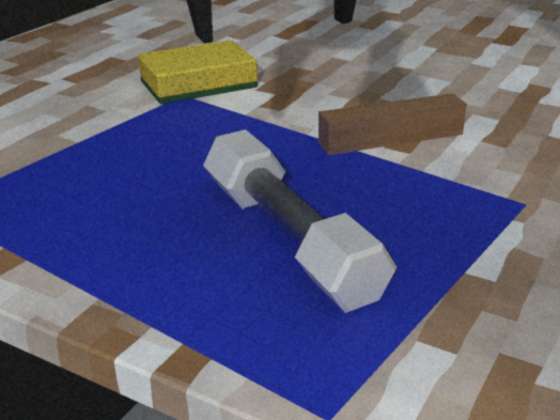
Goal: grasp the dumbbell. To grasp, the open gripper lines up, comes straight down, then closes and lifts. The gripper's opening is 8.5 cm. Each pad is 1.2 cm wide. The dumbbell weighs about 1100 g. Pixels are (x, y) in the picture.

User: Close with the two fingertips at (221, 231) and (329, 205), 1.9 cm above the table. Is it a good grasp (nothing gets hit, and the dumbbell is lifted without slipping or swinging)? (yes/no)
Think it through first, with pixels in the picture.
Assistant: Way in: clear.
The fingers overlap it by 1.6 cm from their tips.
Width at the pads: 2.4 cm
Once gripped, the pads press on it head-on.
Weight: about 1100 g
Center of mass: (289, 210), 0.1 cm horizontally from the middle of where it's gripped
The pads can hold that.
Answer: yes
